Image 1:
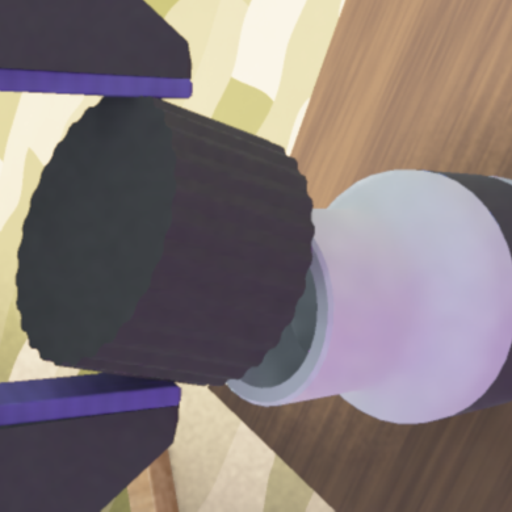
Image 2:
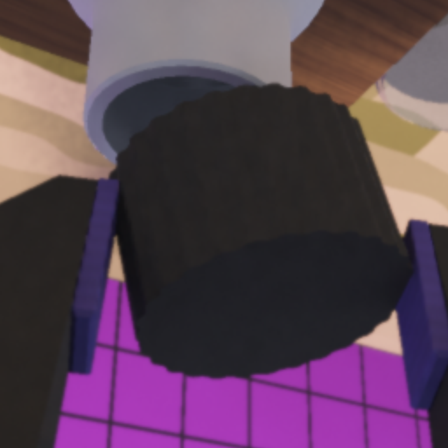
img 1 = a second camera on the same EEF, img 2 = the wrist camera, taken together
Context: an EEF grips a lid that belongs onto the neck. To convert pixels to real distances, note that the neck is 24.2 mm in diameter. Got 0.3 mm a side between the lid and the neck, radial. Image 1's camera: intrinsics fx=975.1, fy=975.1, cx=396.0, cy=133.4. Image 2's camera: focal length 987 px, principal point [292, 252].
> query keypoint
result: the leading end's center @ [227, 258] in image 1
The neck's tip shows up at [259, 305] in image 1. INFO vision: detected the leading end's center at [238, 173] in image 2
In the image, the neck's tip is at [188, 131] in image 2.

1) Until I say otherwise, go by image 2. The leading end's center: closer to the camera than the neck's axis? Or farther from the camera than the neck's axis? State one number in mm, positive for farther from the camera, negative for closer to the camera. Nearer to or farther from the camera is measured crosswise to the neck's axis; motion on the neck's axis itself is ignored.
0
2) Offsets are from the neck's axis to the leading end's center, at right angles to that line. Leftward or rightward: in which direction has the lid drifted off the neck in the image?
Rightward
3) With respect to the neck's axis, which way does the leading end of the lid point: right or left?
Left
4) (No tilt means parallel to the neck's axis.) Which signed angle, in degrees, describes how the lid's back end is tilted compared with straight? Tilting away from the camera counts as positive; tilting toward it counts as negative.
-3°
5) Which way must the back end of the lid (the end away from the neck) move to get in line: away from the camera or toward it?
Away from the camera
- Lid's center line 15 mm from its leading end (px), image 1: [119, 230]
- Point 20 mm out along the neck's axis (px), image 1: [120, 316]
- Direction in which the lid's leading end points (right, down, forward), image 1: [0.66, 0.29, 0.69]
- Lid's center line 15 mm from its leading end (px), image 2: [269, 283]
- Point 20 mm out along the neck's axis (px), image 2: [182, 282]
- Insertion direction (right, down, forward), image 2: [-0.02, -0.87, 0.49]
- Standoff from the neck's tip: 6 mm
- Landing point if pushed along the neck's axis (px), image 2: [239, 134]
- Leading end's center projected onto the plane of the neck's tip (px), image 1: [262, 257]
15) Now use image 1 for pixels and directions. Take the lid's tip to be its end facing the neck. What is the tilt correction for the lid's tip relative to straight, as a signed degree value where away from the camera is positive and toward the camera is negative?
+2°
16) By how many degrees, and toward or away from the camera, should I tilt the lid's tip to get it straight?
2 degrees, away from the camera.
